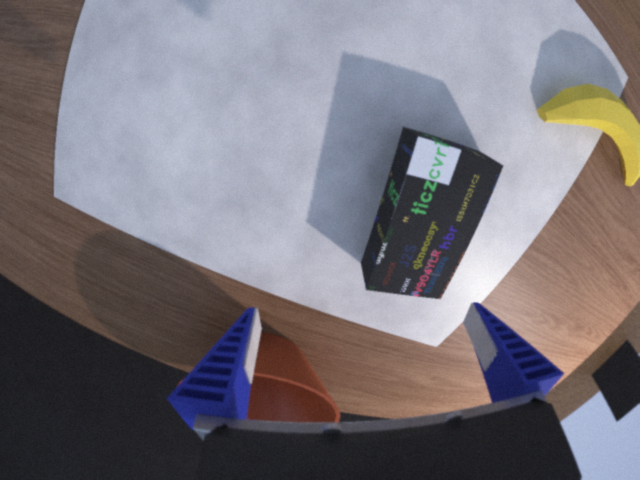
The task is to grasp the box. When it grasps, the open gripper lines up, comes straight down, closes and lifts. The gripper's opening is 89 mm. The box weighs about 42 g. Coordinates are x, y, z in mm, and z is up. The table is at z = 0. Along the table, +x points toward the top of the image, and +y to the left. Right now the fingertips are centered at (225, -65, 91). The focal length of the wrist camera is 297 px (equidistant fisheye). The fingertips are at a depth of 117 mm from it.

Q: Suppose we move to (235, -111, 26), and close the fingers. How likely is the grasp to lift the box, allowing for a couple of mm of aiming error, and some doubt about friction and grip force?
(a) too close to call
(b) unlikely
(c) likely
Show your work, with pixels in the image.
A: Open fingertips: (357, 222) and (492, 224)
Their height above the table: 26 mm
Way in: clear.
The fingers overlap it by 4 mm from their tips.
Width at the pads: 59 mm
Once gripped, the pads press on it about 10° from head-on.
Weight: about 42 g
Center of mass: (426, 219), 3 mm horizontally from the middle of where it's gripped
The pads can hold that.
Answer: c

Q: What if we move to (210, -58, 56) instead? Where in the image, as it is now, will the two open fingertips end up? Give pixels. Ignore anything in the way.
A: (260, 291) and (424, 290)

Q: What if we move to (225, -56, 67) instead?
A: (248, 281) and (433, 280)

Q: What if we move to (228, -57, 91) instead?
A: (238, 313) and (451, 310)

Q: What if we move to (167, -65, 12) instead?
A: (286, 295) and (405, 293)
